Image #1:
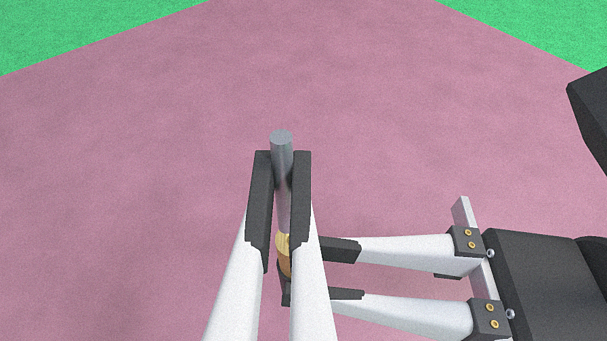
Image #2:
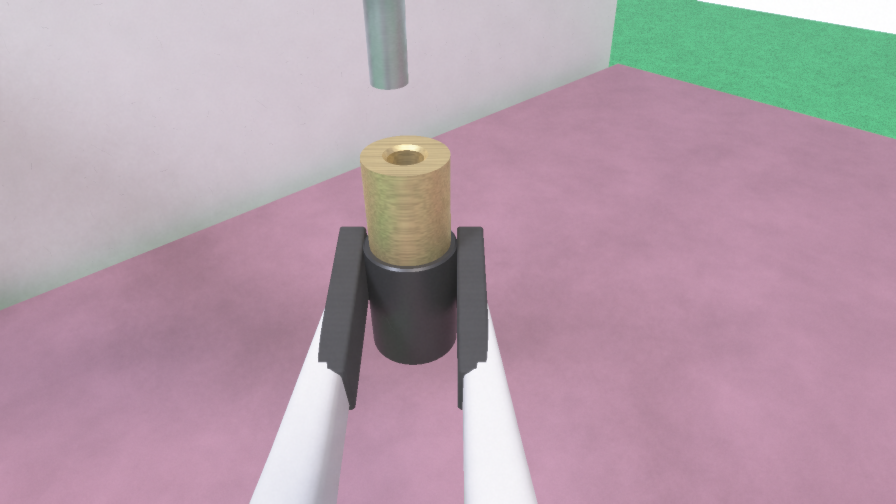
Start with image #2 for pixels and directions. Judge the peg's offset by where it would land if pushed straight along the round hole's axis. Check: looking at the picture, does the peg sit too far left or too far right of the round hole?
Too far left
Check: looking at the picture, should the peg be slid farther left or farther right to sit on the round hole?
Farther right
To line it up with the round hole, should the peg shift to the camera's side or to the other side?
the camera's side
